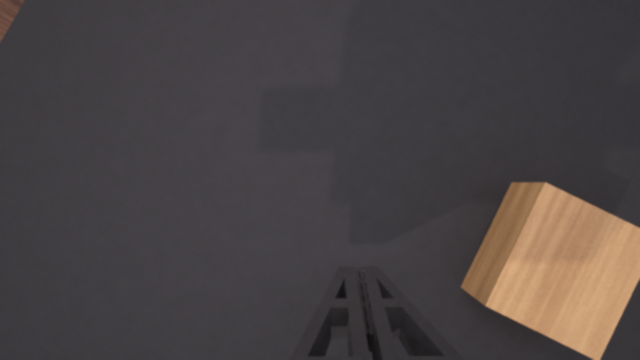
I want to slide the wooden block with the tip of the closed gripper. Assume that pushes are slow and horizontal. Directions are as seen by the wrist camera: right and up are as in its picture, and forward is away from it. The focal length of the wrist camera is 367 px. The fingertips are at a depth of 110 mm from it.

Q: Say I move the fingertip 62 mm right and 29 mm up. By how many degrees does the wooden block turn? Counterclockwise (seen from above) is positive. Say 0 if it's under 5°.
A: -31

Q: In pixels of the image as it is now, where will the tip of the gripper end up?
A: (566, 178)

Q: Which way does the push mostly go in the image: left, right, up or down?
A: right

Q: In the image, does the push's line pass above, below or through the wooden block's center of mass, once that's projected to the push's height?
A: Above it
